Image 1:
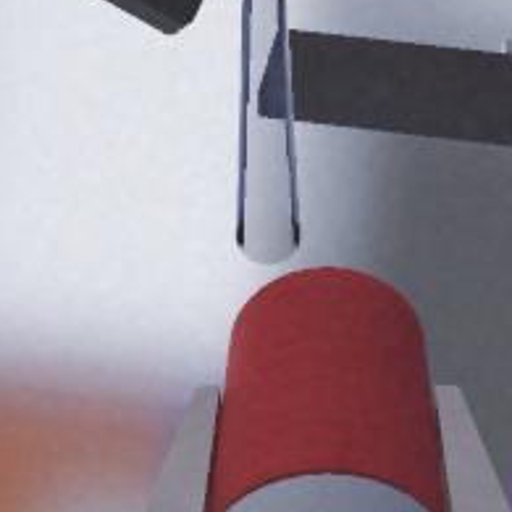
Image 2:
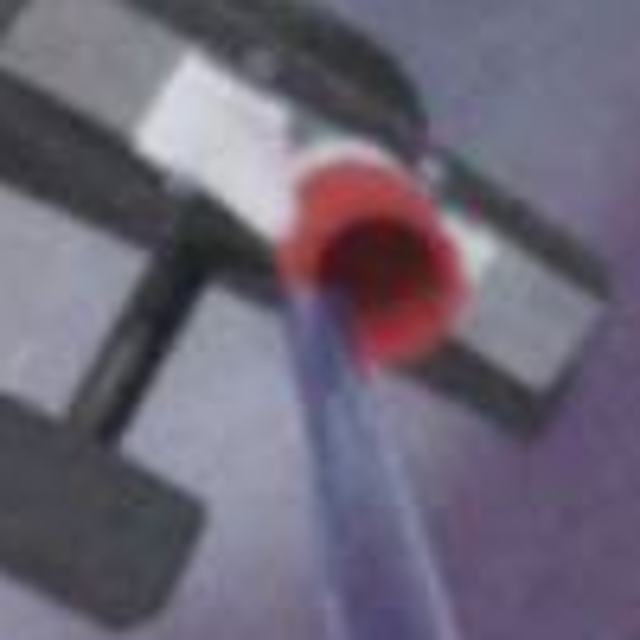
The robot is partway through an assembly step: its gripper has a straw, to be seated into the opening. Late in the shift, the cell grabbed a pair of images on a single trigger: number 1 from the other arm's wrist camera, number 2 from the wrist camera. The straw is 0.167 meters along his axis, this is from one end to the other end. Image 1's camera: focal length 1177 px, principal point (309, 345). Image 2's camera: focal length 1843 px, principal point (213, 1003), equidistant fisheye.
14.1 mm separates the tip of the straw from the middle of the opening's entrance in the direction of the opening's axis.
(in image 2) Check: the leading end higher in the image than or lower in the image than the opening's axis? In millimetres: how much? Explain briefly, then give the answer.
Leading end at (314, 318), opening at (378, 281)
Gap along the axis ≈ 14.1 mm
Pushed straight in, it lands at (304, 291)
Its miss has a component of 11.0 px down in the image
Scale that way ≈ 7.92 px/mm
Offset = 11.0 / 7.92 = 1.4 mm
Answer: Lower, 1.4 mm

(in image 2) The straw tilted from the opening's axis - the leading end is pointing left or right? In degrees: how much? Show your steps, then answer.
Leading end at (314, 318)
50 mm back along its center line: (343, 434)
If it were straight, that would be at (363, 451)
The difference has a component of 19.9 px left
At about 11.27 px/mm, that's 19.9 / 11.27 = 1.8 mm
Its tail end leans asin(1.8 / 50) = 2° that way, so its leading end points right
Answer: Right, 2°

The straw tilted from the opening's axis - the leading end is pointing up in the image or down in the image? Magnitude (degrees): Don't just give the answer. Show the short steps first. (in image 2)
Leading end at (314, 318)
50 mm back along its center line: (343, 434)
If it were straight, that would be at (363, 451)
The difference has a component of 17.1 px up in the image
At about 10.66 px/mm, that's 17.1 / 10.66 = 1.6 mm
Its tail end leans asin(1.6 / 50) = 2° that way, so its leading end points down in the image
Answer: Down, 2°

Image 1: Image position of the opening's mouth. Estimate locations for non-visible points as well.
(326, 350)

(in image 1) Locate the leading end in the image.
(268, 236)

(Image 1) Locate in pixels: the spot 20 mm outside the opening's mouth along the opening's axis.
(326, 253)

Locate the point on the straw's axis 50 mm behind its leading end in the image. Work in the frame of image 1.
(265, 68)

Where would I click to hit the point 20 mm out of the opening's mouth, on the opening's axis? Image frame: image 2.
(399, 320)

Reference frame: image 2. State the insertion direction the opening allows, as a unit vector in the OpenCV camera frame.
[-0.04, -0.57, 0.82]

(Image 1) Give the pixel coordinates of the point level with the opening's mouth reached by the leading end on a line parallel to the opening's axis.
(263, 305)

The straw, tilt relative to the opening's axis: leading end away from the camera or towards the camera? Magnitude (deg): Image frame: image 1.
Towards, 1°
